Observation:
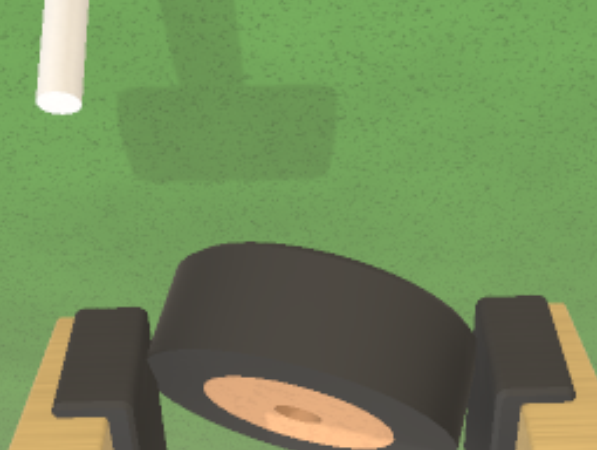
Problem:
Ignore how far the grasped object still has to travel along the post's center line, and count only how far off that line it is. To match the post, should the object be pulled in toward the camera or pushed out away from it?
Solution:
Pulled in

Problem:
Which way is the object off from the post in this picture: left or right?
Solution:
right

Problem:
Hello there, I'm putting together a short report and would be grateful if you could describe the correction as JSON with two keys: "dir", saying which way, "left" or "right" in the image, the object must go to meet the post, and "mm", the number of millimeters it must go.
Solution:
{"dir": "left", "mm": 29.0}

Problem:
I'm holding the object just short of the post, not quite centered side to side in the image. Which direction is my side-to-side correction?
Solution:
Leftward.

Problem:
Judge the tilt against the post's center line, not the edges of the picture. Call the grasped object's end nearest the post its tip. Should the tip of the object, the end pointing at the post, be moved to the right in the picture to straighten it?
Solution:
No
